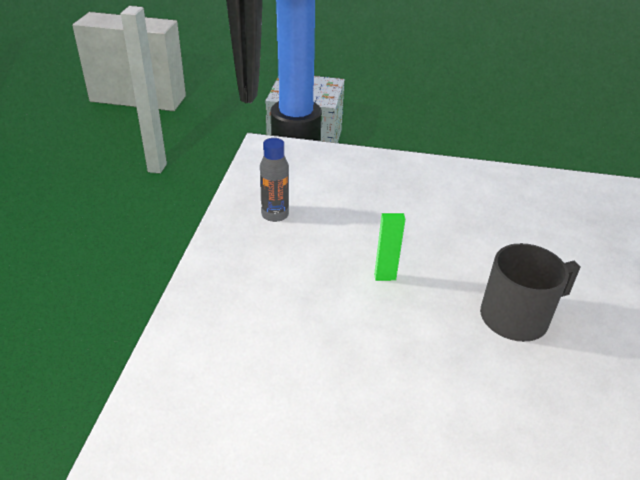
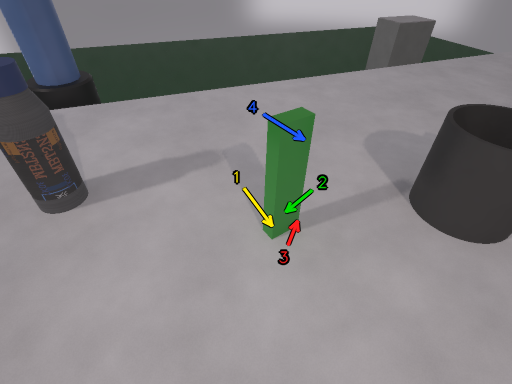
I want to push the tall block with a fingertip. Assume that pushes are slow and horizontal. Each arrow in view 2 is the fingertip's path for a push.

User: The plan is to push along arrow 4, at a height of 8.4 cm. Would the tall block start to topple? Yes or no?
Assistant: Yes
